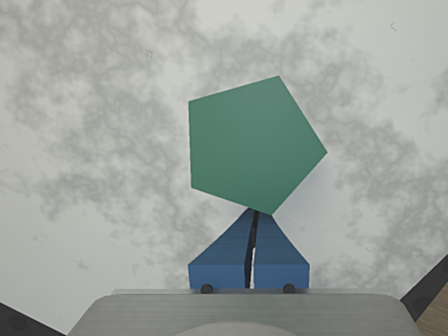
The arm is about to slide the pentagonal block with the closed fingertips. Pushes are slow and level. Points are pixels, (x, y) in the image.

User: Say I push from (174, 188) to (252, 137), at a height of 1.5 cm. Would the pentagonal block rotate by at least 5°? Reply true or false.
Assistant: false

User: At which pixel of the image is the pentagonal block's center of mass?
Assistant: (254, 138)
